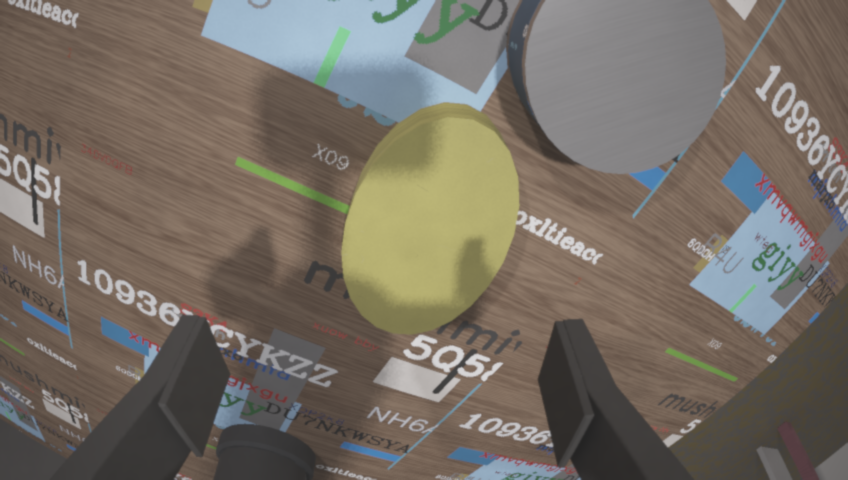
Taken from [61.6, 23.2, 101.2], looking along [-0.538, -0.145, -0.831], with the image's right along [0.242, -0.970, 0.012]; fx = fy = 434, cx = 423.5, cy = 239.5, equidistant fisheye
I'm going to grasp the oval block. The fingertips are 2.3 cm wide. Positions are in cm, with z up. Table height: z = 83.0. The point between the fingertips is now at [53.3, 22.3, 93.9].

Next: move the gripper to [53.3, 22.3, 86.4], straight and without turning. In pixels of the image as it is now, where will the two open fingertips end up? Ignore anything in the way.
[285, 206] and [500, 206]

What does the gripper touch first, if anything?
Nothing

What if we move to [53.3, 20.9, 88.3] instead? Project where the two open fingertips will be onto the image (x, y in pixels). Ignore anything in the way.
[307, 239] and [543, 240]

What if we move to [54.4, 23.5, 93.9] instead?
[173, 309] and [516, 316]

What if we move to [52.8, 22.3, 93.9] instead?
[221, 358] and [537, 363]

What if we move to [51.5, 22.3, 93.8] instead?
[226, 383] and [517, 391]
